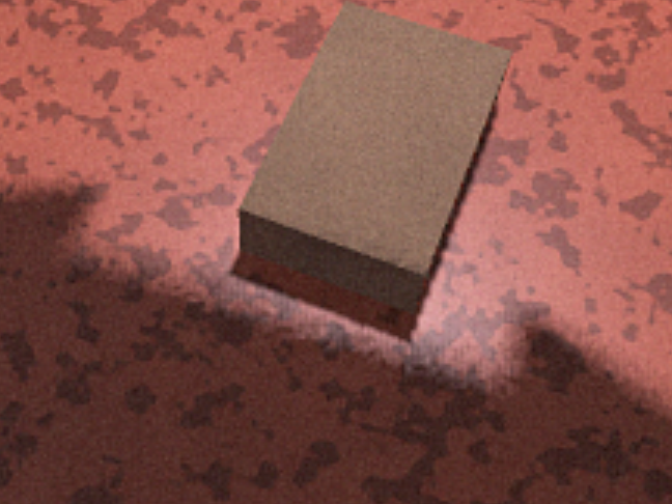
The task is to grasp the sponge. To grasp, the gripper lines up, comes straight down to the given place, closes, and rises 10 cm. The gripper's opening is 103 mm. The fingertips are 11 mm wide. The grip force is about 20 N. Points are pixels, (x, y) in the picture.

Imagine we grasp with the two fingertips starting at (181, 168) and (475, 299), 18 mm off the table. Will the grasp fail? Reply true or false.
false
